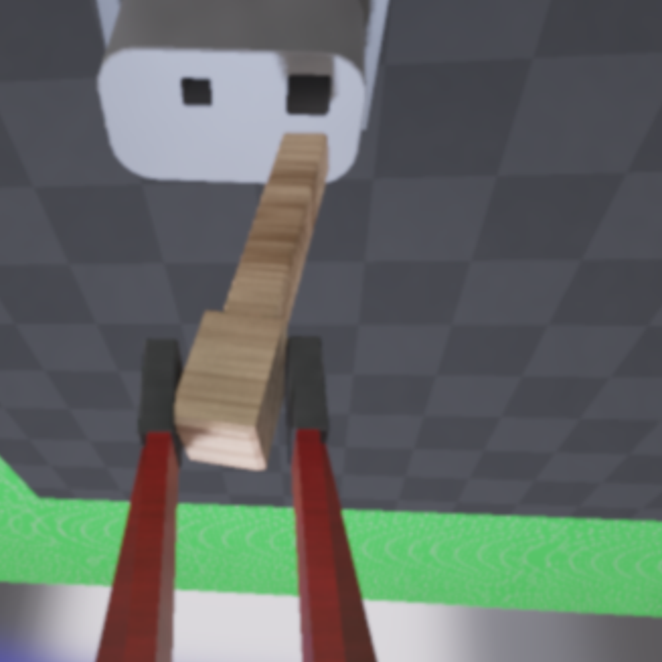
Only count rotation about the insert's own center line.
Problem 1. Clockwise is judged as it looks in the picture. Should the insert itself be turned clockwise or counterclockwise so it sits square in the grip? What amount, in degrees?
8.2 degrees clockwise

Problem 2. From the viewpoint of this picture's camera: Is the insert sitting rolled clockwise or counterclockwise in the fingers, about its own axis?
counterclockwise

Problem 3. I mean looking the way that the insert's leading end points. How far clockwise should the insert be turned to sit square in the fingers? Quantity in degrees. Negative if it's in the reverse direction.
8.2

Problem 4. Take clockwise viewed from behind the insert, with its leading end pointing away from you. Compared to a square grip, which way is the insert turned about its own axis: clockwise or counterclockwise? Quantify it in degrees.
8.2 degrees counterclockwise
